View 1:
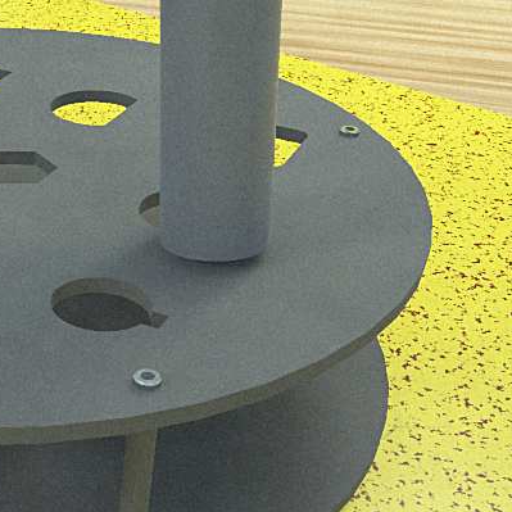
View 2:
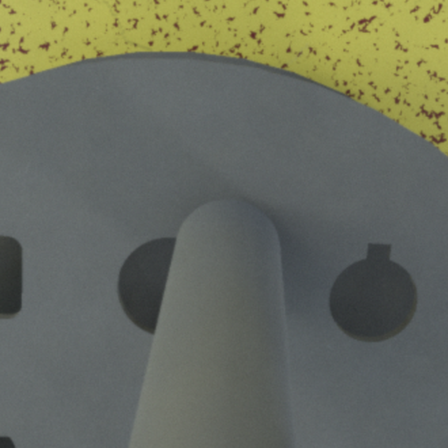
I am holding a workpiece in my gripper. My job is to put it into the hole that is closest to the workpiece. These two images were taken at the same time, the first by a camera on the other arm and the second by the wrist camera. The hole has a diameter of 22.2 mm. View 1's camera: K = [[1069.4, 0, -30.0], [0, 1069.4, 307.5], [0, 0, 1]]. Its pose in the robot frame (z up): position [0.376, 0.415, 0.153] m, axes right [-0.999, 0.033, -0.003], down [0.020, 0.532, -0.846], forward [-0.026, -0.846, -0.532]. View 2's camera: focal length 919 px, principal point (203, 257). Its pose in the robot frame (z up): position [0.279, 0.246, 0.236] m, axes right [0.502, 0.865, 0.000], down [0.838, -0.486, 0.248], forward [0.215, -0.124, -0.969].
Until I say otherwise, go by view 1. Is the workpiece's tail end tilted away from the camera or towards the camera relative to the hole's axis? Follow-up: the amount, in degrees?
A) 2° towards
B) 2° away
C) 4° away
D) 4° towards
C
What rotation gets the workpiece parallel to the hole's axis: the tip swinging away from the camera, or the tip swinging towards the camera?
away
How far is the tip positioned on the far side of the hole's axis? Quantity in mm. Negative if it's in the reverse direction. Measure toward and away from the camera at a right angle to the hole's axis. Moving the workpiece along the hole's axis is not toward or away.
-14
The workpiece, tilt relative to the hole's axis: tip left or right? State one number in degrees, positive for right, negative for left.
6
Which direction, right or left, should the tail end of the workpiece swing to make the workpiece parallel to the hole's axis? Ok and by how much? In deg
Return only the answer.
6° right
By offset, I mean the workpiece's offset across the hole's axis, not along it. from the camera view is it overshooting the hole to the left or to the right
to the right
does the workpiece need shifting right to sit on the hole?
no
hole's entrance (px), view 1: (190, 211)
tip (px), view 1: (214, 239)
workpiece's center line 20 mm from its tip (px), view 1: (216, 143)
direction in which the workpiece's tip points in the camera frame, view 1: [0.08, 0.89, 0.45]
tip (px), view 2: (227, 249)
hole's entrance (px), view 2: (169, 288)
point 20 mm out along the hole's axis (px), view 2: (165, 317)
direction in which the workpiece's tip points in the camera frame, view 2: [0.05, -0.36, 0.93]
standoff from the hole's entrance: 2 mm
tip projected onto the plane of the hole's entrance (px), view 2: (227, 247)
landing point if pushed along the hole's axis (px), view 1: (213, 245)
